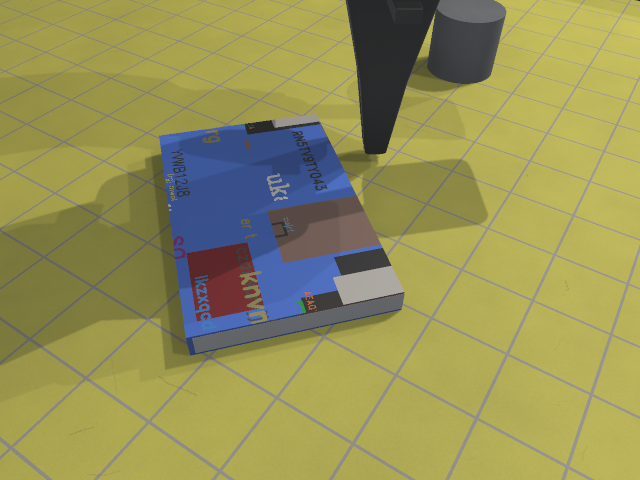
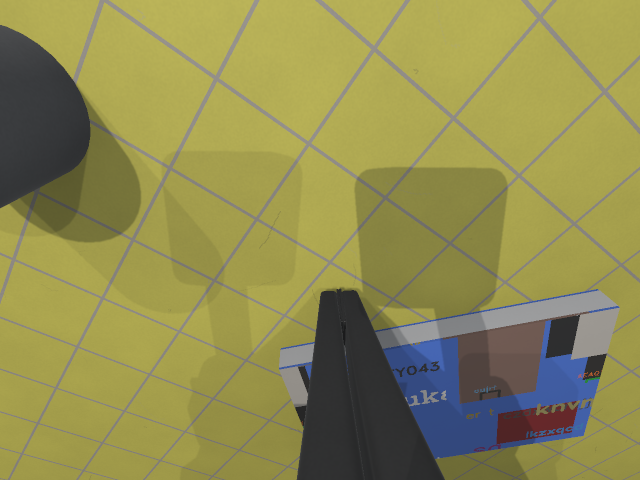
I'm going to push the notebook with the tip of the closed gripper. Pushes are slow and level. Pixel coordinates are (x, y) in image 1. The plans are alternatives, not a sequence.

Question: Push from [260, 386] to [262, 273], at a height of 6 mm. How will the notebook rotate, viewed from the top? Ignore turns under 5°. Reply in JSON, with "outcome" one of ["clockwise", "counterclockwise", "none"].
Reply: {"outcome": "none"}

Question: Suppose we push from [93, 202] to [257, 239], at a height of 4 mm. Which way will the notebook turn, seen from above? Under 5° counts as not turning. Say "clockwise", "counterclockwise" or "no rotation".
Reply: counterclockwise

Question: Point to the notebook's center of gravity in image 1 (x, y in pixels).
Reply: [265, 211]

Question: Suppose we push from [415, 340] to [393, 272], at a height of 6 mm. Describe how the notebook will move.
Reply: It slides, and turns counterclockwise by about 10° (seen from above).

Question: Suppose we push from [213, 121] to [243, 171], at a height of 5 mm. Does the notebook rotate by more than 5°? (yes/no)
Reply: no

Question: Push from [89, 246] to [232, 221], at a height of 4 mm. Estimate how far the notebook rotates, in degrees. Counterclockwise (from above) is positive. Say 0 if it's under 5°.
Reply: 0

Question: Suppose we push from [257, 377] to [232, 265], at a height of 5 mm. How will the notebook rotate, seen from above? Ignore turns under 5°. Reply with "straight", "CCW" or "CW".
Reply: CW

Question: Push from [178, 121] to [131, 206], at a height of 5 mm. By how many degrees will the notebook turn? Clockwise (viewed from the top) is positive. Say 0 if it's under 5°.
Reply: -30

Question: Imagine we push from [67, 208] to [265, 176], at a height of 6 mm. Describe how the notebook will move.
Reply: It slides, and turns clockwise by about 30° (seen from above).

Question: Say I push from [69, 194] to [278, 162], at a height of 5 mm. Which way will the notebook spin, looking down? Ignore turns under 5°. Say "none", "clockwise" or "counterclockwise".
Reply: clockwise
